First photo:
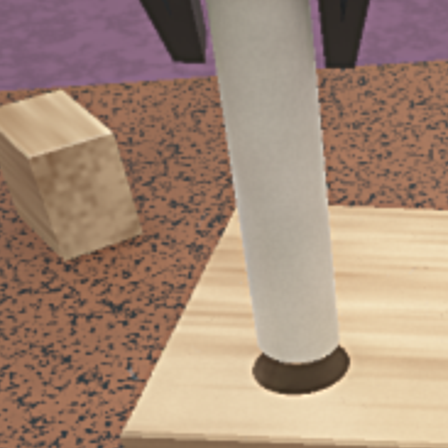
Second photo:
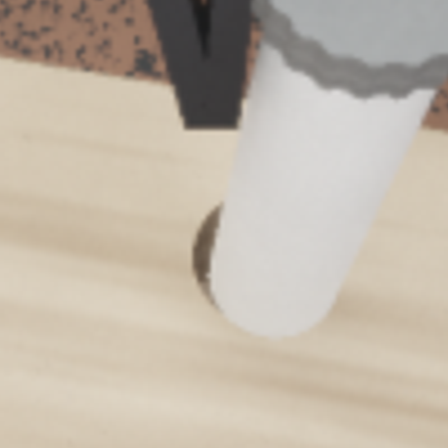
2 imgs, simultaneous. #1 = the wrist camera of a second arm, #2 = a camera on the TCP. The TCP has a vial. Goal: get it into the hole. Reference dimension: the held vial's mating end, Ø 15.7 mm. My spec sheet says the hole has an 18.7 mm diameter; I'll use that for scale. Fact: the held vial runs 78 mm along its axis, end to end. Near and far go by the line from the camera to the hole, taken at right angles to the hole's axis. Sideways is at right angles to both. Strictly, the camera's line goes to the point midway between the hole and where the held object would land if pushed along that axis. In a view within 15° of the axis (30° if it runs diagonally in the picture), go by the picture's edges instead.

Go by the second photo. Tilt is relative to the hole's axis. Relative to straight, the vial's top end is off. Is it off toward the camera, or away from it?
toward

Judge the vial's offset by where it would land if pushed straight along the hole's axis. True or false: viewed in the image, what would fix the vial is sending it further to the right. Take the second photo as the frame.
False

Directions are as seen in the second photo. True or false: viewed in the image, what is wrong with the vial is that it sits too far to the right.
True

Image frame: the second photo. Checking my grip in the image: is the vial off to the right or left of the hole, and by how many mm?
Right, 2 mm

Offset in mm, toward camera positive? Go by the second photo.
3 mm

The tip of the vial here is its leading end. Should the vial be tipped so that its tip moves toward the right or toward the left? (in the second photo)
Its tip should move toward the left.

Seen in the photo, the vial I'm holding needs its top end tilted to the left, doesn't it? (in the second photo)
No

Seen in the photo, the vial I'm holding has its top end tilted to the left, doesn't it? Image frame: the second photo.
Yes
